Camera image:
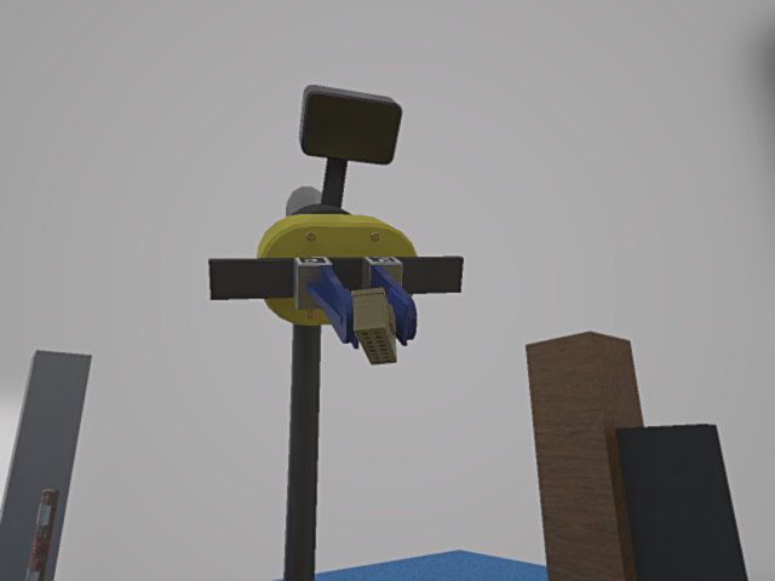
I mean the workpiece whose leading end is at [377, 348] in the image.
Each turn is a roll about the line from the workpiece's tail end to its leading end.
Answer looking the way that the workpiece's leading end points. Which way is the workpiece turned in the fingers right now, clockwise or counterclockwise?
Clockwise
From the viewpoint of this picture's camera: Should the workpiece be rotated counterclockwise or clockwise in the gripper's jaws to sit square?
Clockwise
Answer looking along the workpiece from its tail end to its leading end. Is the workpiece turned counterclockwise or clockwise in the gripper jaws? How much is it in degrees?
20.6° clockwise
